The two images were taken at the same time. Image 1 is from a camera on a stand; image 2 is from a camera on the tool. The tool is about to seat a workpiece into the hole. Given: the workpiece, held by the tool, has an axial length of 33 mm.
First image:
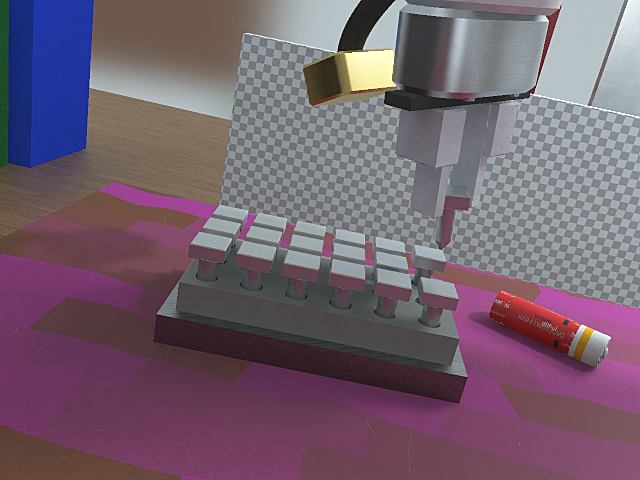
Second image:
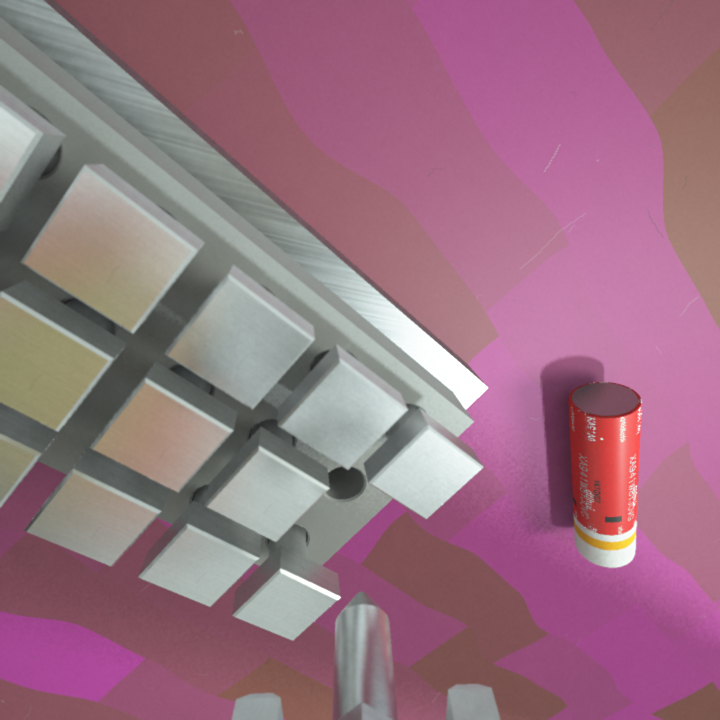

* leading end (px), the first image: (440, 248)
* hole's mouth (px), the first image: (424, 301)
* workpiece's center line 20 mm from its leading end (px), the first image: (446, 213)
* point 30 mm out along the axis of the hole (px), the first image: (438, 252)
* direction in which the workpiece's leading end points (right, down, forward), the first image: [-0.07, 0.91, 0.40]
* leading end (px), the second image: (361, 595)
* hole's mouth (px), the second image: (343, 484)
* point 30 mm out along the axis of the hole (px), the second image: (360, 584)
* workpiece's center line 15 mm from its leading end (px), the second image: (363, 675)
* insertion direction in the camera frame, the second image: [-0.15, -0.41, 0.90]
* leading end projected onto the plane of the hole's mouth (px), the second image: (344, 486)
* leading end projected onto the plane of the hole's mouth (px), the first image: (425, 301)
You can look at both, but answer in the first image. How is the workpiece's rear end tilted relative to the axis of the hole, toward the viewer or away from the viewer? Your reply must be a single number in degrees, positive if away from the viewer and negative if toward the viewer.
-4
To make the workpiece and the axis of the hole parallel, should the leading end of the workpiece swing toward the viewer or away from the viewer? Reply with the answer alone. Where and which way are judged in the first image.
toward
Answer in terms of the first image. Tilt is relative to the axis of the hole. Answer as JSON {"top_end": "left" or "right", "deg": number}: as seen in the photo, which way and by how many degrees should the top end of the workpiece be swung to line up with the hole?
{"top_end": "right", "deg": 6}
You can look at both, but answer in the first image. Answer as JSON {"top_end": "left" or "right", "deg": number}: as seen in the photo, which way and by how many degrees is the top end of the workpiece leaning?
{"top_end": "left", "deg": 6}
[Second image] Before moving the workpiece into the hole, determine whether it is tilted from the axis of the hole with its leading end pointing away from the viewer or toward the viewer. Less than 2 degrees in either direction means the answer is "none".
away
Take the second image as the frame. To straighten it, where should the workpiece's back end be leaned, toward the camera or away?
It should be leaned away from the camera.
